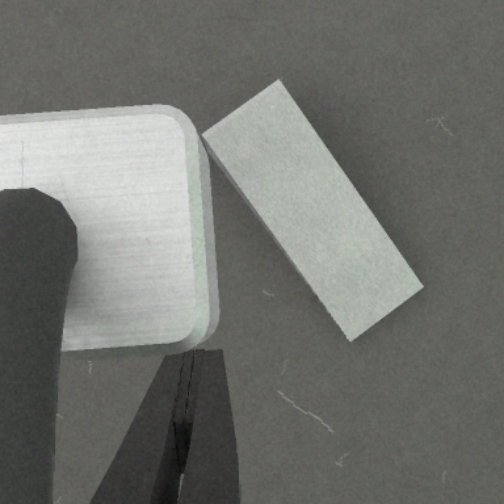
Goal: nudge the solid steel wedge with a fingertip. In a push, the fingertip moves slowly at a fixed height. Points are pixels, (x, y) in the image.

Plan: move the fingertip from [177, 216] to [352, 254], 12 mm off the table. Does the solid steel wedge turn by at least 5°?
Yes
